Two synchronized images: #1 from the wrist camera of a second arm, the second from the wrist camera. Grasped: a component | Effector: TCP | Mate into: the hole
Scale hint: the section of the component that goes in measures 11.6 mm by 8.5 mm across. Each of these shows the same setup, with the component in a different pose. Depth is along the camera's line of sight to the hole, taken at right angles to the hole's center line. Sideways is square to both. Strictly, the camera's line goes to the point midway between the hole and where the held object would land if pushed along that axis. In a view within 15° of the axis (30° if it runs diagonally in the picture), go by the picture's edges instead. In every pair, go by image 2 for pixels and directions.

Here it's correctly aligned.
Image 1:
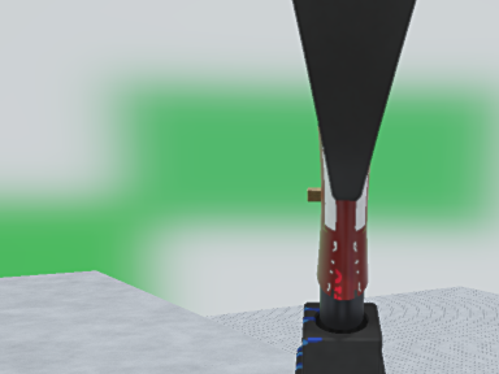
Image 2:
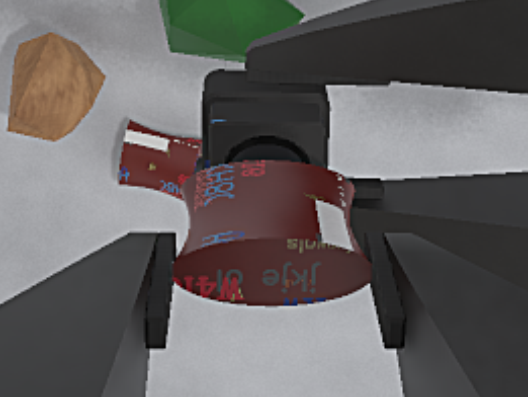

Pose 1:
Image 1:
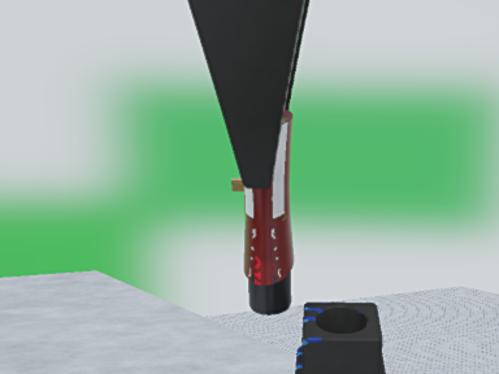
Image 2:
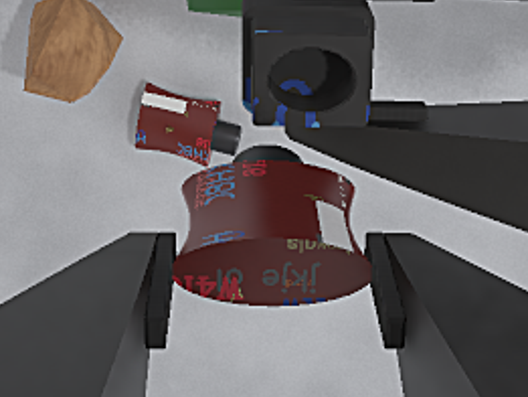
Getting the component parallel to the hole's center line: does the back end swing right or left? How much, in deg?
0 degrees
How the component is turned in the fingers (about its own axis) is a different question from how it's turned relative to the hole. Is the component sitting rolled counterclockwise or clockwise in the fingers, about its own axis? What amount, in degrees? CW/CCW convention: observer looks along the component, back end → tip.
0 degrees
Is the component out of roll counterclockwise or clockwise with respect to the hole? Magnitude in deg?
0 degrees

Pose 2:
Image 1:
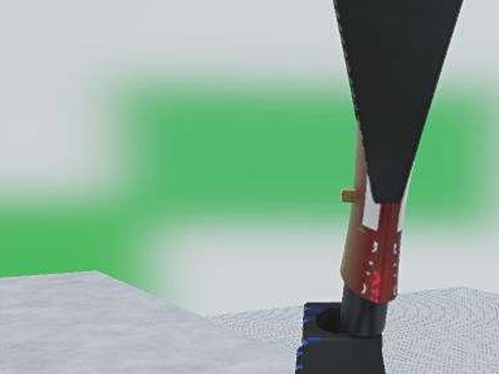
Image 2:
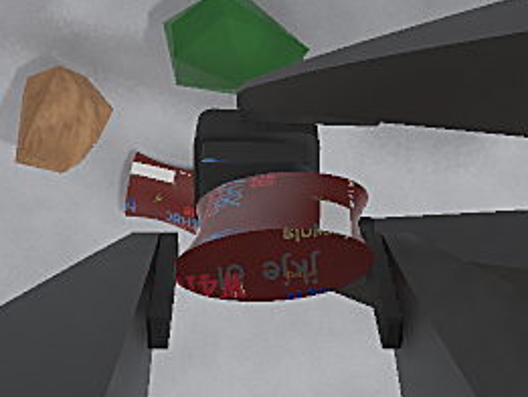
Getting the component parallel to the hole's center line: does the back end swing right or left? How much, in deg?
Right, 3 degrees
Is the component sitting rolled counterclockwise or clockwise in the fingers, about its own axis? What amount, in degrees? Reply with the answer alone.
Counterclockwise, 6 degrees
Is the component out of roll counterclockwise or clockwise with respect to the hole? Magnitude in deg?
Counterclockwise, 7 degrees

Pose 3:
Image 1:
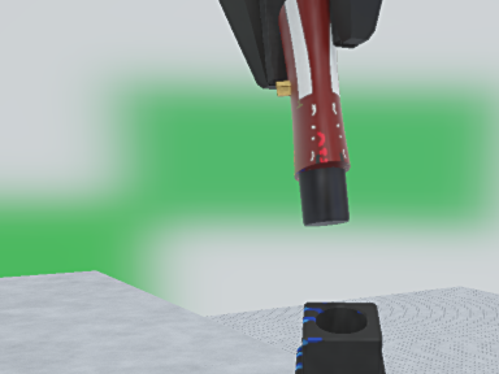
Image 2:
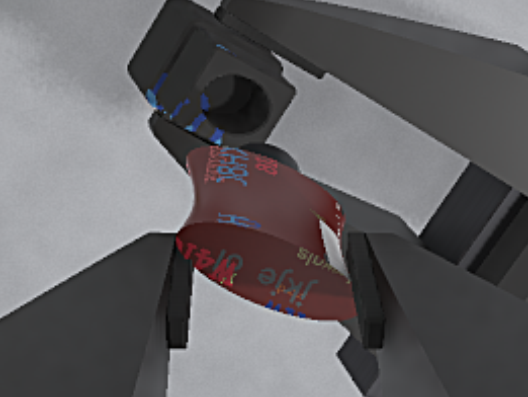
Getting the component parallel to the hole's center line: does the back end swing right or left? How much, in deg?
Right, 12 degrees
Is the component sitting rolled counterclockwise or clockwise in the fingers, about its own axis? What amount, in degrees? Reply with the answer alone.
Clockwise, 25 degrees
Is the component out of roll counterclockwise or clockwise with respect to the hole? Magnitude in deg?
Counterclockwise, 8 degrees
